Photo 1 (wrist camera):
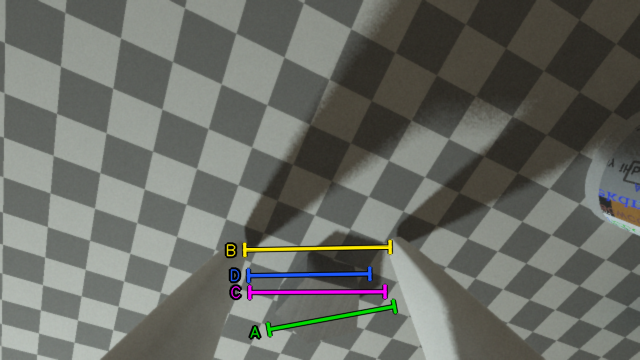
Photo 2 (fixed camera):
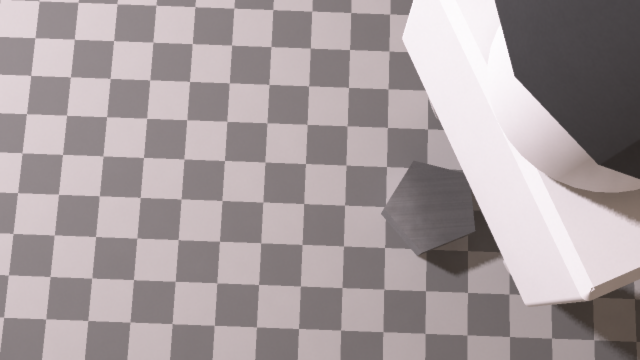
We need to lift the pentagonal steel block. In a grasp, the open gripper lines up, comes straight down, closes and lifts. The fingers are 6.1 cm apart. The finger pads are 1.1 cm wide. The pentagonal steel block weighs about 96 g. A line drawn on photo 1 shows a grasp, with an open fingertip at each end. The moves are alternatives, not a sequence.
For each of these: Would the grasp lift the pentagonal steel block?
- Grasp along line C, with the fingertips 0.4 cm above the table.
Yes.
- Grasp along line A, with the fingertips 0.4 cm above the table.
Yes.
